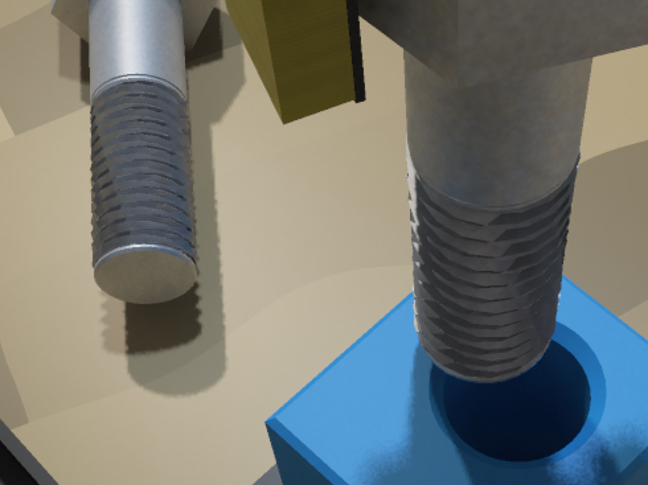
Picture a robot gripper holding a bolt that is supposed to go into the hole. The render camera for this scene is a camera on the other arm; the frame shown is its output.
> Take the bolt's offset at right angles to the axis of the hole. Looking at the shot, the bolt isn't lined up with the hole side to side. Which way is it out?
Left

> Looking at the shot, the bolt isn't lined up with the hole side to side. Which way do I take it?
Right

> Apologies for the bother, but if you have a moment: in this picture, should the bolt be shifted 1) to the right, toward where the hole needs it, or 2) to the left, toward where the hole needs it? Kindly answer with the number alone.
1

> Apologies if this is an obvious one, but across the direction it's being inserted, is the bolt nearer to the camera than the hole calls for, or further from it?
further
